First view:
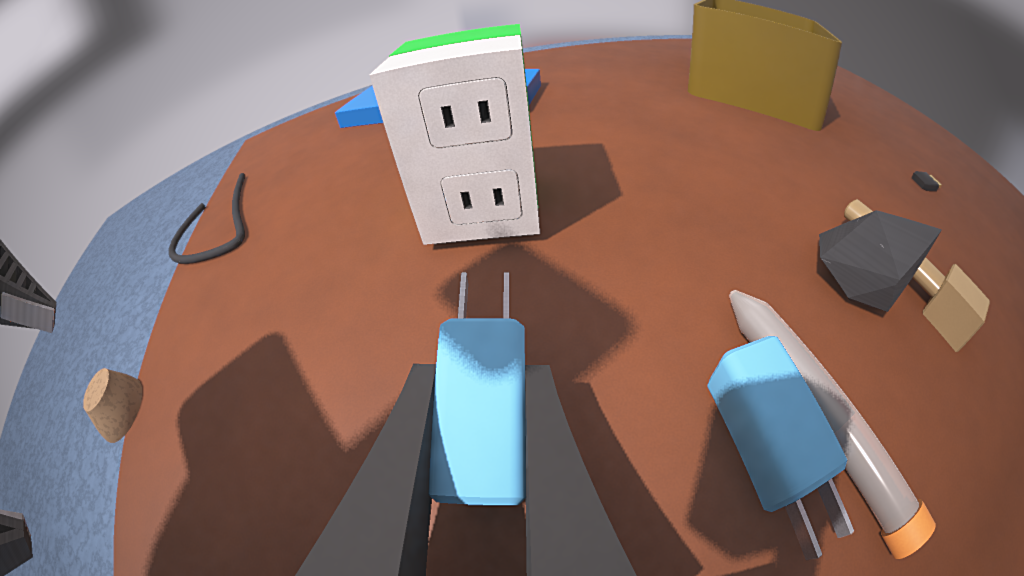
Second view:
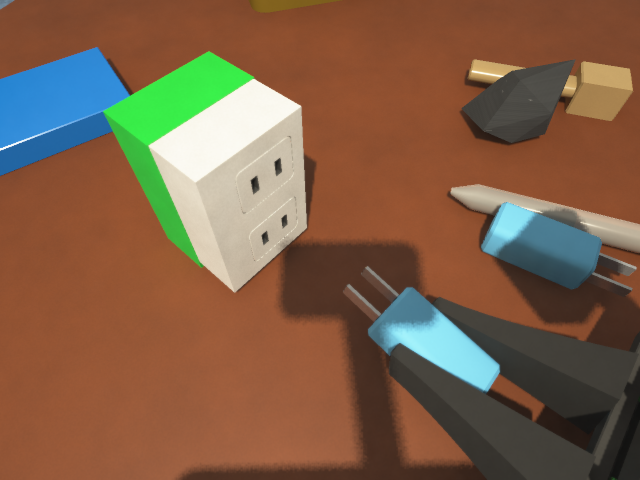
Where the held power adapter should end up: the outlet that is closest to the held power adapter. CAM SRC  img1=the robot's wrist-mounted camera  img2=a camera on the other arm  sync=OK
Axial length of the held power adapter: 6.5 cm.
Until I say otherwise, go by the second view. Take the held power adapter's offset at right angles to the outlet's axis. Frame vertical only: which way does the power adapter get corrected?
Toward the bottom
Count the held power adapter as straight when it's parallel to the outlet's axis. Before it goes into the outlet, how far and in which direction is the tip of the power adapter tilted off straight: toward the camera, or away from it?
10° toward the camera
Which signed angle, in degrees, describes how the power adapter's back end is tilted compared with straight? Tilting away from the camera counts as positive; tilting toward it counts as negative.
+10°
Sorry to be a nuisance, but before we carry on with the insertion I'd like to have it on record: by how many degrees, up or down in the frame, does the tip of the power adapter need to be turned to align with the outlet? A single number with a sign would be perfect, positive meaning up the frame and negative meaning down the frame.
-6°
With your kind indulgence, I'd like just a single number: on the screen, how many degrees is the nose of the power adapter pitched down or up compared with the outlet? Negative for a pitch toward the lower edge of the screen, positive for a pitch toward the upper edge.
+6°
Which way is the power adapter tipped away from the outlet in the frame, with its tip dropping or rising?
rising
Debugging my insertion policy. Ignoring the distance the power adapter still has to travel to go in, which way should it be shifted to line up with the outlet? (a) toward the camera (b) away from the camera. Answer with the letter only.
a
